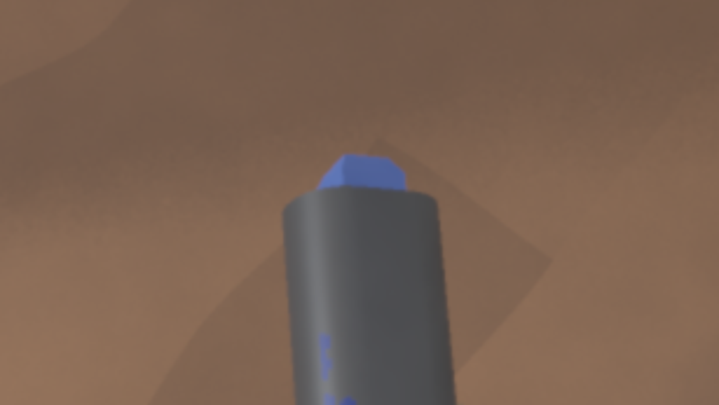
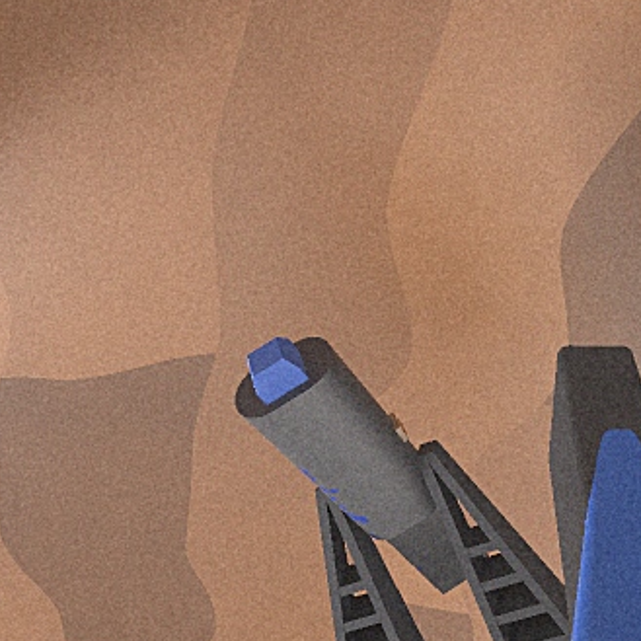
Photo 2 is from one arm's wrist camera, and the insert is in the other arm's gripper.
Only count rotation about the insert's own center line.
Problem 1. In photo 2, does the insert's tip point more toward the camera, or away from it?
Toward

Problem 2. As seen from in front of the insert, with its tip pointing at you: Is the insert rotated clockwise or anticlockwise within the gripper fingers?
Anticlockwise
